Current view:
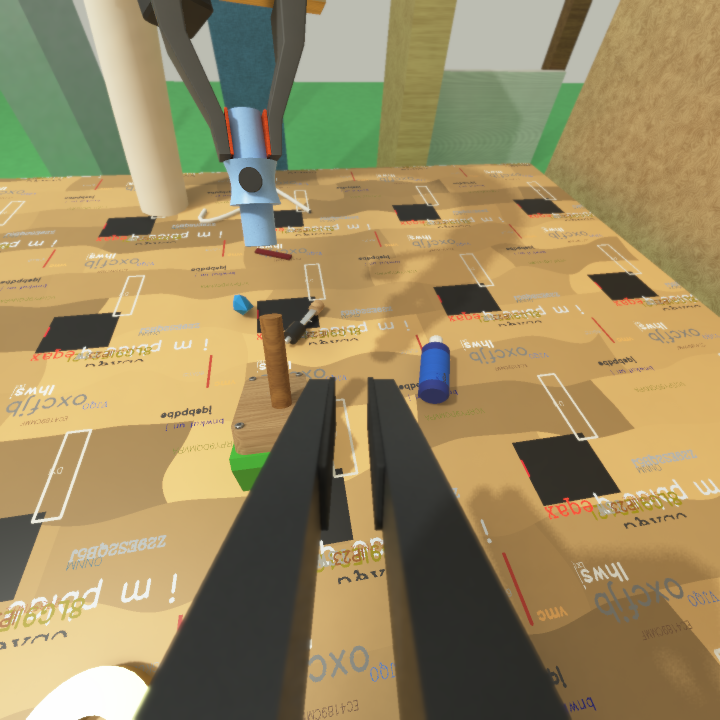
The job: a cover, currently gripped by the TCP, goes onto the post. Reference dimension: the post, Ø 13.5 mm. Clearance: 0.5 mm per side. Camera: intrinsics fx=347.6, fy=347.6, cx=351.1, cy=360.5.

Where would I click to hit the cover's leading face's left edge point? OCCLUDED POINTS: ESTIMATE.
[245, 246]
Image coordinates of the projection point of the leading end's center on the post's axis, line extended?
[261, 245]
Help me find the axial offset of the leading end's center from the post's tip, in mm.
40.9
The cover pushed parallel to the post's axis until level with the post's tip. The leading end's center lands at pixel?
[270, 316]
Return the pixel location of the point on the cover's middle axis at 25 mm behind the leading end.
[255, 197]
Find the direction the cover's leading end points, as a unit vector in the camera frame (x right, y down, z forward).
[0.04, 0.93, 0.36]
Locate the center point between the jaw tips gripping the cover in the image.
[249, 158]
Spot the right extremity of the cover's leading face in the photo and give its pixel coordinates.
[277, 244]
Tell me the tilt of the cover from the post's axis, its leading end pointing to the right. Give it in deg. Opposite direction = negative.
0.0
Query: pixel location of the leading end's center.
[261, 245]
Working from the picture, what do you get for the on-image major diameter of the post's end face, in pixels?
23
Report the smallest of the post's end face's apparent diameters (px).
5
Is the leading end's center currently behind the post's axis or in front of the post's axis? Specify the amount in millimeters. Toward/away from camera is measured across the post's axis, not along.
Can't tell exactly from this view: probably between 4.0 mm in front and 8.0 mm behind. A closer look or another angle would help.
